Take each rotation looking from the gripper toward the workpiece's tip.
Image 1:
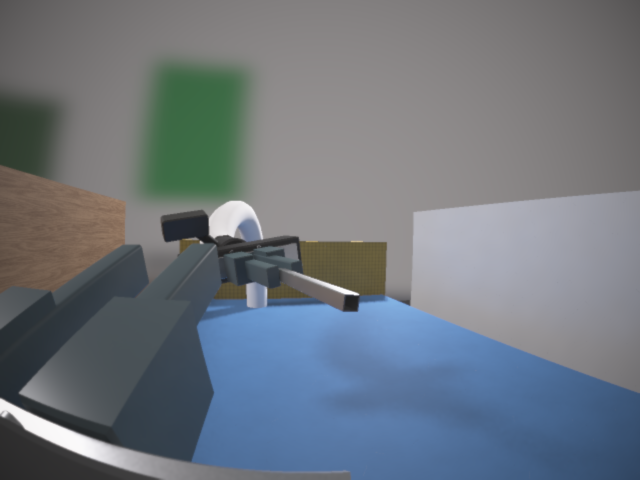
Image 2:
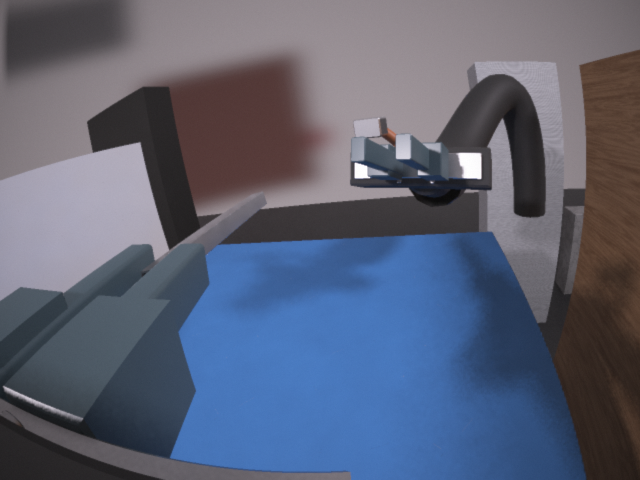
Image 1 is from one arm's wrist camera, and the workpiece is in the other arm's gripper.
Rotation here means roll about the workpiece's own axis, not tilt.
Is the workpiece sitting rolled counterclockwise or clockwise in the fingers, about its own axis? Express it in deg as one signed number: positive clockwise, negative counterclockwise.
-15.3
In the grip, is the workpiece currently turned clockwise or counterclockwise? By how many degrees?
Counterclockwise, 15.3 degrees
